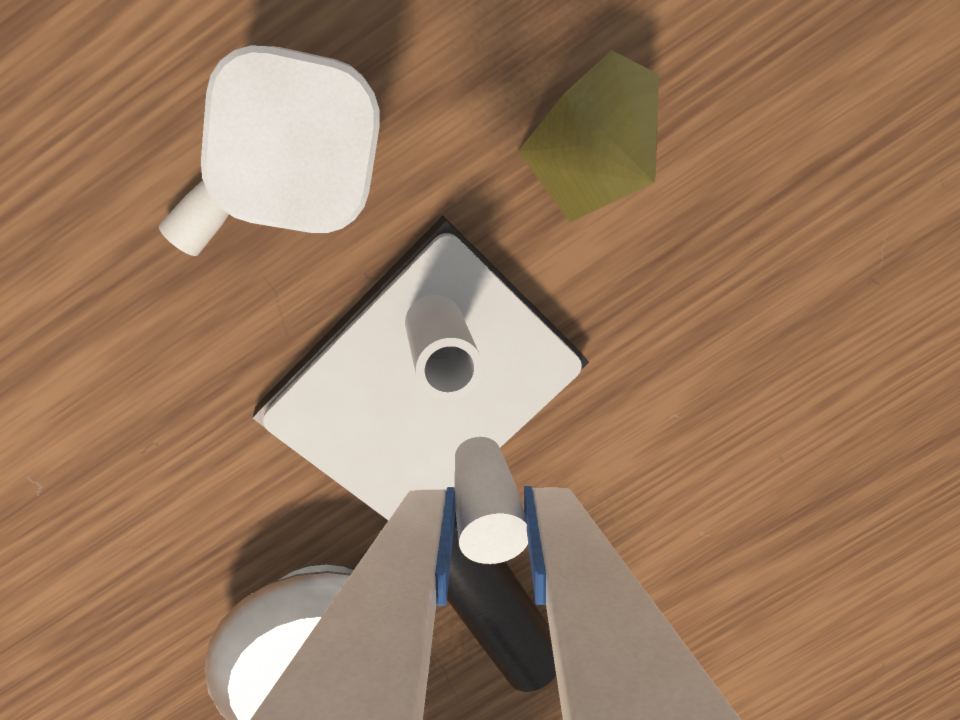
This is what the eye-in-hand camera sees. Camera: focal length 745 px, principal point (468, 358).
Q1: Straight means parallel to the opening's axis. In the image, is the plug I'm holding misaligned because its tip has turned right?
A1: Yes
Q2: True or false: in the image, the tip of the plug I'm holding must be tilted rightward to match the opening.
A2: False
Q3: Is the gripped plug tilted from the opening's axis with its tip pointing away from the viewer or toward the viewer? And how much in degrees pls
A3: 11° toward
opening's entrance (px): (449, 369)
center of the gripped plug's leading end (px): (477, 454)
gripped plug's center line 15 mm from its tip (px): (488, 506)
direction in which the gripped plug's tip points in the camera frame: [-0.12, -0.56, 0.82]
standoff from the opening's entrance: 45.3 mm
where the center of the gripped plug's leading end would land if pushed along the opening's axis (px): (449, 369)
